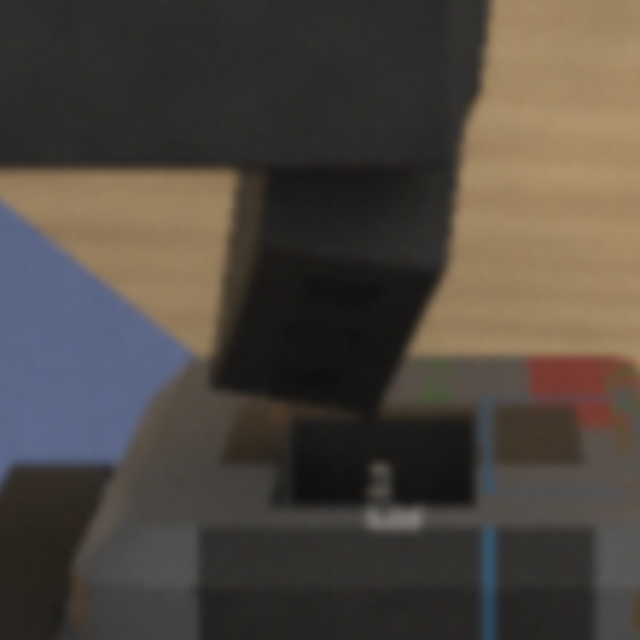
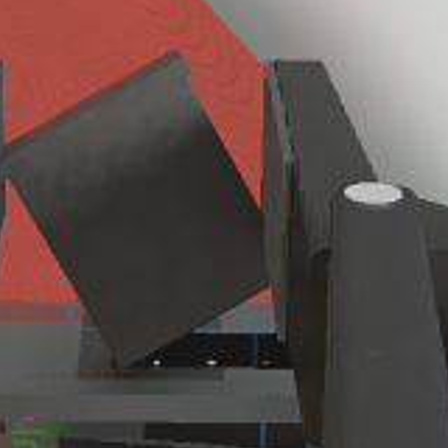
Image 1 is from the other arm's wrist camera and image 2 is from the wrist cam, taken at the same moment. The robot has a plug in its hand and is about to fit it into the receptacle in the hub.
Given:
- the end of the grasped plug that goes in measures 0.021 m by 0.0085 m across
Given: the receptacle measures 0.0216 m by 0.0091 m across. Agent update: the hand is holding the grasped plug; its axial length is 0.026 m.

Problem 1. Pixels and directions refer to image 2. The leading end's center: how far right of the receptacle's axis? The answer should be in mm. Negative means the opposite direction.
-0.8
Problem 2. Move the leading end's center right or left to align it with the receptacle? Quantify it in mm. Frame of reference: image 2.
0.8 mm right
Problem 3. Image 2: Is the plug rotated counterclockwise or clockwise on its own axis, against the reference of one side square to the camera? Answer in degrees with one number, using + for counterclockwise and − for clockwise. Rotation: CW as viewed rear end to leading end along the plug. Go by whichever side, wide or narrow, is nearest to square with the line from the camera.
-1.1
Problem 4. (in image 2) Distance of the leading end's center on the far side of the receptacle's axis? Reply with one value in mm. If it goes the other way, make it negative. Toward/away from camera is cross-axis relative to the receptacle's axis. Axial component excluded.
-2.7
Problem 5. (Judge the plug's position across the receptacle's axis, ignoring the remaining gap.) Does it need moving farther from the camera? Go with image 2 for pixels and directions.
Yes.
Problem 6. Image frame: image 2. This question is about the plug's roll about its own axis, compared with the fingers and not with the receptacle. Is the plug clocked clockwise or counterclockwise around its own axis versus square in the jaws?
counterclockwise
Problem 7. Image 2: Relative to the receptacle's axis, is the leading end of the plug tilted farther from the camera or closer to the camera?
closer
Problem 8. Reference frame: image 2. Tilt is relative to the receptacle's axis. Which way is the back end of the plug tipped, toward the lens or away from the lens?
Away from the lens
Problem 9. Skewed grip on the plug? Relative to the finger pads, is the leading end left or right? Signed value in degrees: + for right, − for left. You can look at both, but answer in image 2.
29.5
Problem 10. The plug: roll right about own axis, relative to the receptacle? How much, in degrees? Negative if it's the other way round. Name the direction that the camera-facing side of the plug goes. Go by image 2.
8.1
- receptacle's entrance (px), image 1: (377, 460)
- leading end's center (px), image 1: (320, 336)
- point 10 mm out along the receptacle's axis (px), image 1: (376, 245)
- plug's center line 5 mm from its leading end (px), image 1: (333, 235)
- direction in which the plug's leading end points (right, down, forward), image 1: [-0.11, 0.96, -0.27]
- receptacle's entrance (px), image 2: (211, 350)
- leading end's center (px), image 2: (204, 312)
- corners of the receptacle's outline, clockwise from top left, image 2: (114, 331), (307, 333), (313, 369), (112, 367)
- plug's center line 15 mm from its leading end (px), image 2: (136, 193)
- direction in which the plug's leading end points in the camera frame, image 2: [0.48, 0.85, 0.19]
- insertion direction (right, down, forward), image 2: [-0.01, 0.94, 0.34]
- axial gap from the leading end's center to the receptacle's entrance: 5.7 mm
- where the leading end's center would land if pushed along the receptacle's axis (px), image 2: (203, 360)
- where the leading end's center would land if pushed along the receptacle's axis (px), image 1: (321, 456)
